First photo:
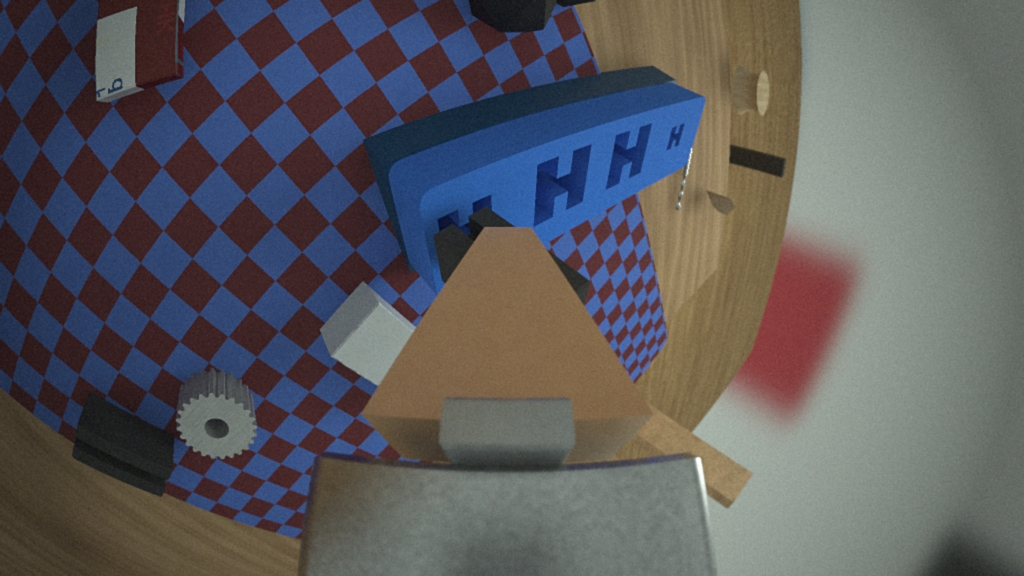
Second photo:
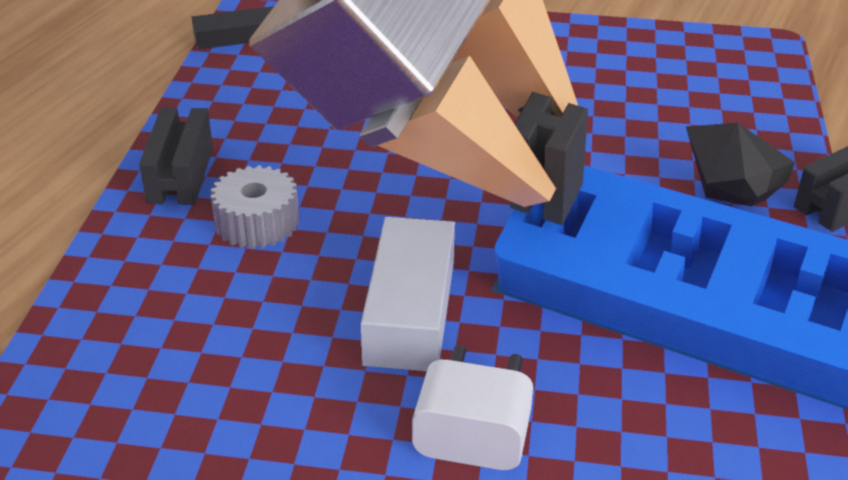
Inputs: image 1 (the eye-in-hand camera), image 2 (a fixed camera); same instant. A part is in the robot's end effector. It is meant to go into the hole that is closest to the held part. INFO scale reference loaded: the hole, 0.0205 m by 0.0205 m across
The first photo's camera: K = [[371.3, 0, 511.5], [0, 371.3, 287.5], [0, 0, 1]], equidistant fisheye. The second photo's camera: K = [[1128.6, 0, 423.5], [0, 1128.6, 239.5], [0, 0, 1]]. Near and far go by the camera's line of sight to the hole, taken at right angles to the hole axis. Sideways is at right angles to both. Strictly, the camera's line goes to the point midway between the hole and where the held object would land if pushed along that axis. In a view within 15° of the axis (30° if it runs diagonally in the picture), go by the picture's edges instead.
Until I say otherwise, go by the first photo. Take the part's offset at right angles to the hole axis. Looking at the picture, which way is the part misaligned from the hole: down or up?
Down
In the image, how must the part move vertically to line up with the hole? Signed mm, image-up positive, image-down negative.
+4.2 mm
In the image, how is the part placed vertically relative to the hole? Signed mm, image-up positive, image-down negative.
-4.2 mm
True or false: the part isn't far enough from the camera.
True
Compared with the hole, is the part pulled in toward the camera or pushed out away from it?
Pulled in
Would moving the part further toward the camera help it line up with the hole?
No
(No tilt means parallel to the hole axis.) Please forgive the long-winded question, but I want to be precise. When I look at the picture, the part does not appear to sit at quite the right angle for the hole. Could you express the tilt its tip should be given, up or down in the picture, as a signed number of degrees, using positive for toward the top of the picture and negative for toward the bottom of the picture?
+3°
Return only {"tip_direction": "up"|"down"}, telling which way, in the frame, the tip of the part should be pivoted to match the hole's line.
{"tip_direction": "up"}
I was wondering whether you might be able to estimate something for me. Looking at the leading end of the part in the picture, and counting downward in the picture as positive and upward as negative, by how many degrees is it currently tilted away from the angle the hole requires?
+3°
